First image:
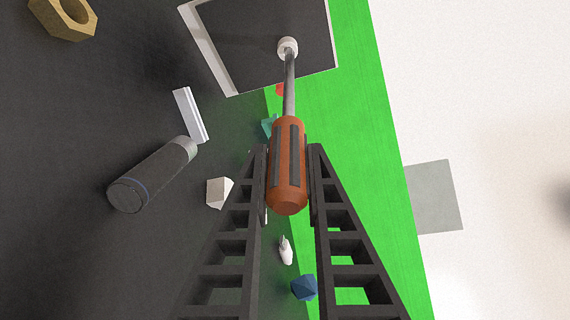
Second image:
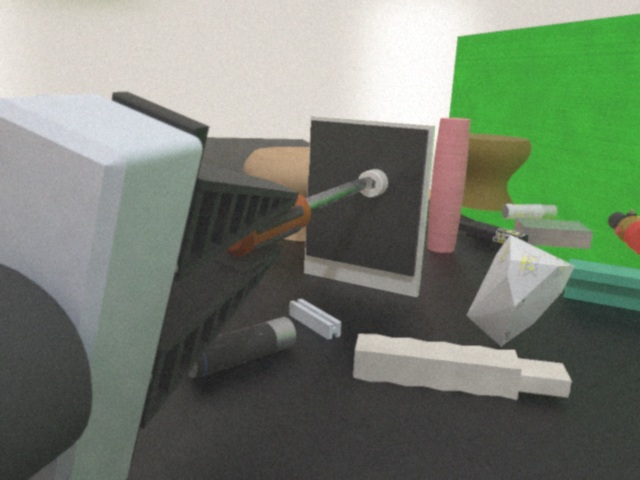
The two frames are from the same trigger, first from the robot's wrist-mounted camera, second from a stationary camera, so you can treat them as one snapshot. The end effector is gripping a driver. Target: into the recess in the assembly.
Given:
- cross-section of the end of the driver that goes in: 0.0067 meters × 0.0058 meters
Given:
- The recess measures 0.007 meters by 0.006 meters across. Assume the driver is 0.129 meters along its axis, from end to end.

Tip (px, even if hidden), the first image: (289, 51)
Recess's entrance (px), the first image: (287, 52)
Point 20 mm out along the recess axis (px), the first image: (287, 65)
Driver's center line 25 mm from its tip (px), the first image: (289, 69)
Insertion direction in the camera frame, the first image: [0.00, -0.74, 0.67]
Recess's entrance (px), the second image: (369, 184)
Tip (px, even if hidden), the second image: (367, 181)
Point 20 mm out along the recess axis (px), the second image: (355, 189)
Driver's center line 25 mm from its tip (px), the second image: (349, 189)
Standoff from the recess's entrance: 2.0 mm
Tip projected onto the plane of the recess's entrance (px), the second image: (368, 181)
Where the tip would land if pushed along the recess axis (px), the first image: (289, 50)
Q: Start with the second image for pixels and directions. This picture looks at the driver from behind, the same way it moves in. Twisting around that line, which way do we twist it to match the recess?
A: Counterclockwise.
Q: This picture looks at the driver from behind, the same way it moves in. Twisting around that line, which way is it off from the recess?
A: Clockwise.
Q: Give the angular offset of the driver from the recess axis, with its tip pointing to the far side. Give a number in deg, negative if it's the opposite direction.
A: -0.5
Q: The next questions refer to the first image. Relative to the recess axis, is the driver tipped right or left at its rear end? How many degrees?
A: 1.1° left
